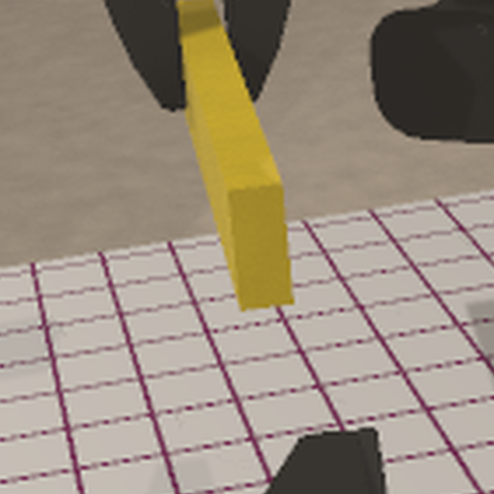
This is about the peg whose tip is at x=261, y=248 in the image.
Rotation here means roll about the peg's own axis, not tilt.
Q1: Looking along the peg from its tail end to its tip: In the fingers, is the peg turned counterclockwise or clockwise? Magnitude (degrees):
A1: clockwise, 4 degrees

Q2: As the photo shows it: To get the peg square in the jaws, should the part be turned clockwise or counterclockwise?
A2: clockwise
